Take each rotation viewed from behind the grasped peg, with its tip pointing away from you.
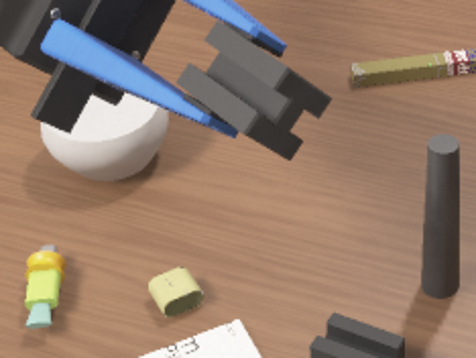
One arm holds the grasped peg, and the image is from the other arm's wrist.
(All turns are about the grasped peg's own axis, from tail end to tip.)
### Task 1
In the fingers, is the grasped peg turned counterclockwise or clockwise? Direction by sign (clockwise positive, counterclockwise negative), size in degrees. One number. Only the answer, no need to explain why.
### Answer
-3
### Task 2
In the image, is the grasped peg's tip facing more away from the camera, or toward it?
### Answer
Toward
